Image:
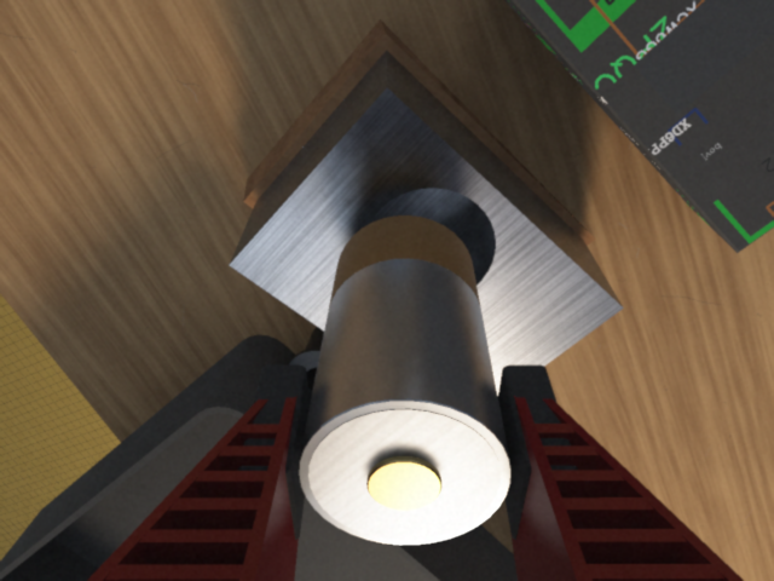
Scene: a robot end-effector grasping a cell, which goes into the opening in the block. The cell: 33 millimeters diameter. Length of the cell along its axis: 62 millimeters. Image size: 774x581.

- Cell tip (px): [404, 277]
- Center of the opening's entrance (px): [429, 249]
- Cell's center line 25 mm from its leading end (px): [404, 339]
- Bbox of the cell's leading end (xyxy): [336, 214, 473, 331]
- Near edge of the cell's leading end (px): [398, 215]
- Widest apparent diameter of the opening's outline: 133 px
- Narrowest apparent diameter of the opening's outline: 115 px
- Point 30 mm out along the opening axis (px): [438, 319]
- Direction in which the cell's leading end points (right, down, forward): [0.03, -0.53, 0.84]
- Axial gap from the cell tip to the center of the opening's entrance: 9.8 mm
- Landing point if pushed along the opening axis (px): [403, 256]
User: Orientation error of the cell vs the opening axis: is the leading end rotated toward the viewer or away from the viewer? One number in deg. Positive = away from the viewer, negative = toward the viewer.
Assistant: 1
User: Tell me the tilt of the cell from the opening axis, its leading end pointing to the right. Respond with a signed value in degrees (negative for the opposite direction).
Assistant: 2
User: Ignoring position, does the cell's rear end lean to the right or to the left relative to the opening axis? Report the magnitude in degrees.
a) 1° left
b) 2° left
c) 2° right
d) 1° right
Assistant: b
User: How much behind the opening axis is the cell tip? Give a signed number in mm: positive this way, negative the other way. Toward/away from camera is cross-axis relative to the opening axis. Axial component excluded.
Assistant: 1.3
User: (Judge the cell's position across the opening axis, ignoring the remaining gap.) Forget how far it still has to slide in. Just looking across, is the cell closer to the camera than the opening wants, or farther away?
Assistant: farther away
